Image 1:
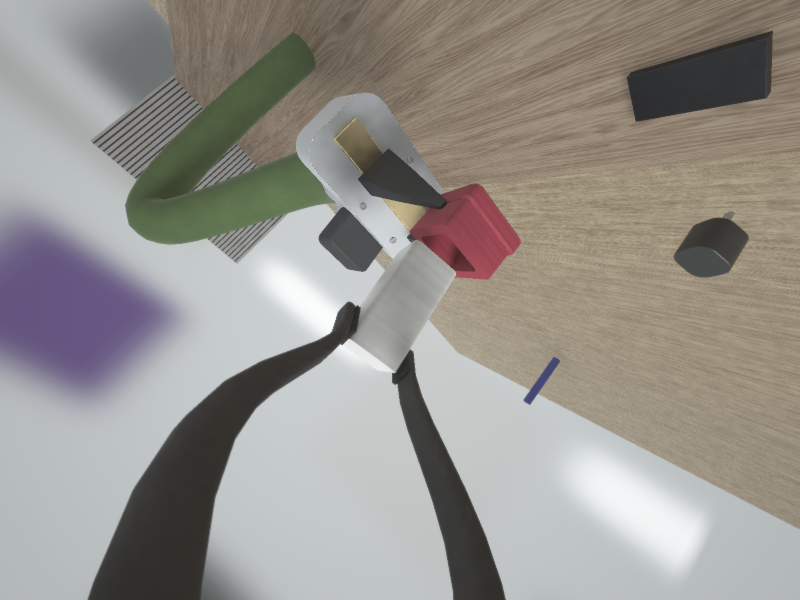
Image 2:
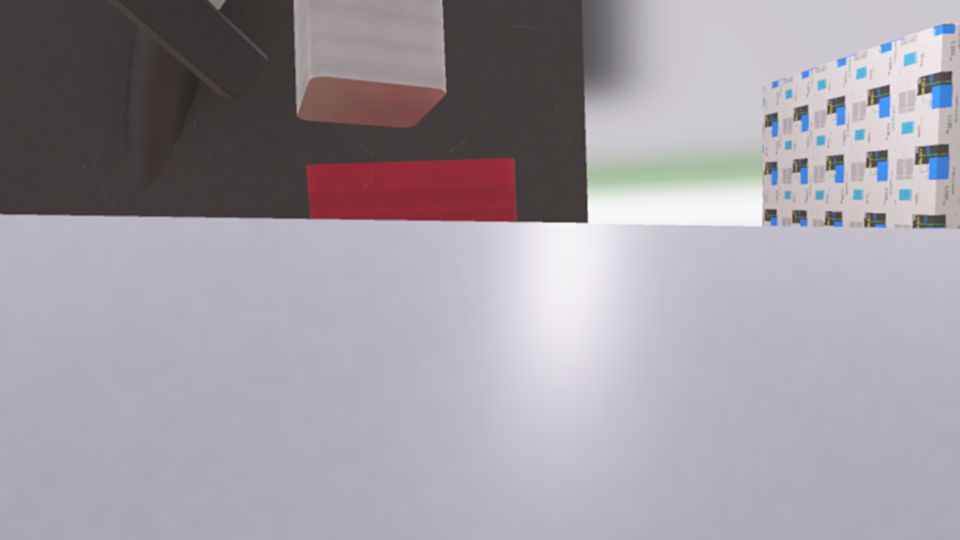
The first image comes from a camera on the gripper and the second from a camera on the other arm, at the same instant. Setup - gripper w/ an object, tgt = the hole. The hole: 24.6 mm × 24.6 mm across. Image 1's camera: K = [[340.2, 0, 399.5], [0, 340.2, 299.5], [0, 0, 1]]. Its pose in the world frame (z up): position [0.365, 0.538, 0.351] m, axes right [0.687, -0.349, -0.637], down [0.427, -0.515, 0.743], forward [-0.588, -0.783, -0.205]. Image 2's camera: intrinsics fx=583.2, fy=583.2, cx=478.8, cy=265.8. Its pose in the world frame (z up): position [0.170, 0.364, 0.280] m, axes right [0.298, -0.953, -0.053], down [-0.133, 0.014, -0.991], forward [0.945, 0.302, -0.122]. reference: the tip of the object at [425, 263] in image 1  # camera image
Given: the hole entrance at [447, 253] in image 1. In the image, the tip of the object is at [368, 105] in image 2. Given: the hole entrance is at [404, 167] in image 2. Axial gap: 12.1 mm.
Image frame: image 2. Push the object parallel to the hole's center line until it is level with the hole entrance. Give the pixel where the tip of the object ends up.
[372, 169]
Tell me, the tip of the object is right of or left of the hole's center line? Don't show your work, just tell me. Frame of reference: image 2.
Left
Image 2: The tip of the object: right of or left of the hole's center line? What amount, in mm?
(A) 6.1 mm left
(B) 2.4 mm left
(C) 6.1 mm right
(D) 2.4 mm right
A
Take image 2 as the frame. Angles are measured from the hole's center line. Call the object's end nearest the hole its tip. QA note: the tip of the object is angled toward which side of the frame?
Left
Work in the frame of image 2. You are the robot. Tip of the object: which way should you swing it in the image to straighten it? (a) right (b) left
a
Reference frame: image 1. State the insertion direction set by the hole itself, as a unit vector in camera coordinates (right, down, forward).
[0.63, -0.75, 0.20]
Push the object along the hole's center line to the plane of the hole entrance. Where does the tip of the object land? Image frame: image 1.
[441, 244]
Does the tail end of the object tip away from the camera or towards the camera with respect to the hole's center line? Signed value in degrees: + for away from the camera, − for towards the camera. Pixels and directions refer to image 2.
+10
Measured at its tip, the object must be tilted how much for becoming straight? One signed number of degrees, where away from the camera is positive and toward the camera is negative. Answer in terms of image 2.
+10°
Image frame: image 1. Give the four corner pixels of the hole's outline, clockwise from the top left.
[419, 237], [445, 233], [477, 271], [448, 270]
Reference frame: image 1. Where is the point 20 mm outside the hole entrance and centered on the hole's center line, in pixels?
[422, 284]
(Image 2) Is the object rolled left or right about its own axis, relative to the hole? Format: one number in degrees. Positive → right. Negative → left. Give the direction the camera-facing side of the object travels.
+10
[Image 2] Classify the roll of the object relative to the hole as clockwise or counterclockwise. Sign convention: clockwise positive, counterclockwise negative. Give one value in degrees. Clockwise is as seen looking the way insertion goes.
-10
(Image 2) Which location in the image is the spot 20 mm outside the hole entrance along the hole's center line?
[398, 60]
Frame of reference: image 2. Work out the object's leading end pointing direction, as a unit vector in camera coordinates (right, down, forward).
[0.04, 1.00, -0.06]
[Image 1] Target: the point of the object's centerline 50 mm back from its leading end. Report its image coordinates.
[366, 352]
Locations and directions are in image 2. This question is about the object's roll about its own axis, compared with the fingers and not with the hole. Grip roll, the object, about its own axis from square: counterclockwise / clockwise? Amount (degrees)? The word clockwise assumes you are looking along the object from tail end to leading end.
Counterclockwise, 5°
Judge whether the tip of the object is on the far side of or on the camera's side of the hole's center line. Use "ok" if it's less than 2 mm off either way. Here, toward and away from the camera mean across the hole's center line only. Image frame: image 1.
Camera's side
